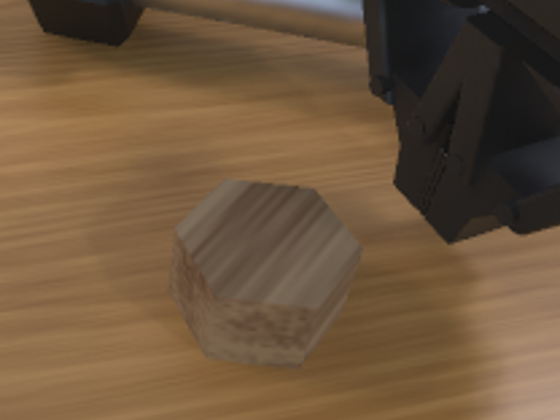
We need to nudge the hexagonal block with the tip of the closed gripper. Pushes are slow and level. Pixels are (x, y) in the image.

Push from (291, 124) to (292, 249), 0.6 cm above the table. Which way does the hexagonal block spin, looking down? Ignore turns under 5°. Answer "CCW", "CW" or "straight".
CW

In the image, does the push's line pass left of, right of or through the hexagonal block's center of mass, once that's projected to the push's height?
Right of it

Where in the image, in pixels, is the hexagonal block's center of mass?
(261, 271)

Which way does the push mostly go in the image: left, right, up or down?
down
